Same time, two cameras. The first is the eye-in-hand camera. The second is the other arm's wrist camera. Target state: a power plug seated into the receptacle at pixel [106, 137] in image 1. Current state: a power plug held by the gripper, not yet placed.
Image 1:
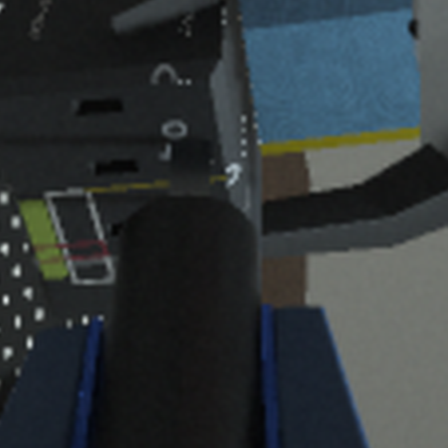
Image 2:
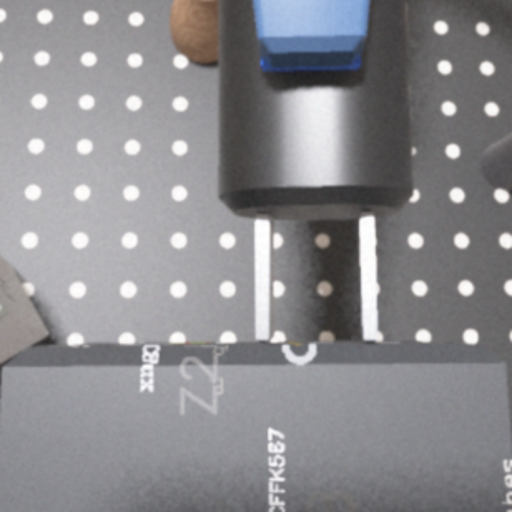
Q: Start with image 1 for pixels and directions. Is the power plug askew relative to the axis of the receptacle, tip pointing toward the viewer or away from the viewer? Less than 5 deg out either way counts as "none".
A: none
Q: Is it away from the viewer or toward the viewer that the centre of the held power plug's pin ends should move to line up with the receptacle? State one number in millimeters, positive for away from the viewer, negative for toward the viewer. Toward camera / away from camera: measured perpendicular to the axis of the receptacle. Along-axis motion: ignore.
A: -4.6
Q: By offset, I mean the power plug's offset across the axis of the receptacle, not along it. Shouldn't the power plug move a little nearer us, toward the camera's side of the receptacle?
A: Yes
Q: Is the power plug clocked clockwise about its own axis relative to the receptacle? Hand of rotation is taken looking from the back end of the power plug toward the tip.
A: yes
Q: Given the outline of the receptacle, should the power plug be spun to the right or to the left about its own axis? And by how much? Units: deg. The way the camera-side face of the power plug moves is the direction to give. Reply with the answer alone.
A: left, 8 deg
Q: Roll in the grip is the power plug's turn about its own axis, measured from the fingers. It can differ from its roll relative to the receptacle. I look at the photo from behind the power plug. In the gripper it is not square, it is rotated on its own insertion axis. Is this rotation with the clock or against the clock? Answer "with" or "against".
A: with
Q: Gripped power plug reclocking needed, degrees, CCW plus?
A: +5°
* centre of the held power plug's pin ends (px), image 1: (191, 171)
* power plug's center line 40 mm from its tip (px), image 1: (182, 398)
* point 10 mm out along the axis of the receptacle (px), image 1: (96, 183)
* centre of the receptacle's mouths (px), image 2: (371, 342)
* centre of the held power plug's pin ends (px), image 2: (317, 341)
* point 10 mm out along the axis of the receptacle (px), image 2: (369, 268)
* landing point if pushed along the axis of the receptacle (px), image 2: (317, 344)
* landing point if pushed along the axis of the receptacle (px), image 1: (191, 169)
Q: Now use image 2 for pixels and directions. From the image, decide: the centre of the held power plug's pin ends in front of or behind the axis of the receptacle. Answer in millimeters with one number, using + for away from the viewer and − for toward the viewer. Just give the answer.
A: -13.3
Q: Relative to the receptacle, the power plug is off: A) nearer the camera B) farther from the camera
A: A
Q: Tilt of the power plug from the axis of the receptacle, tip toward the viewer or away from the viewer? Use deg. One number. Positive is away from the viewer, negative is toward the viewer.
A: +2
